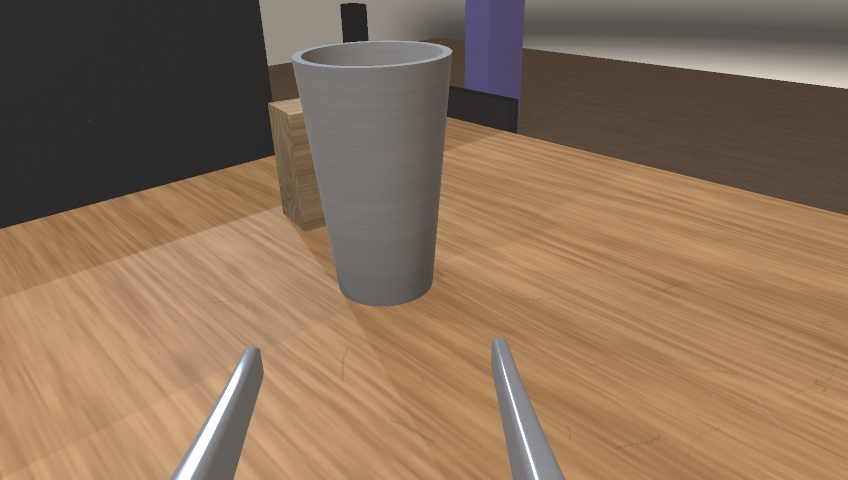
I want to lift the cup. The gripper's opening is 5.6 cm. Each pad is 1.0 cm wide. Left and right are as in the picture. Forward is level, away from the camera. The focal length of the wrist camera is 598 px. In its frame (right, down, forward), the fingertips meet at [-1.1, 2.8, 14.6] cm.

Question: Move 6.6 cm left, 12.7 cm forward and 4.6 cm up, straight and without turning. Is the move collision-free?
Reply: No
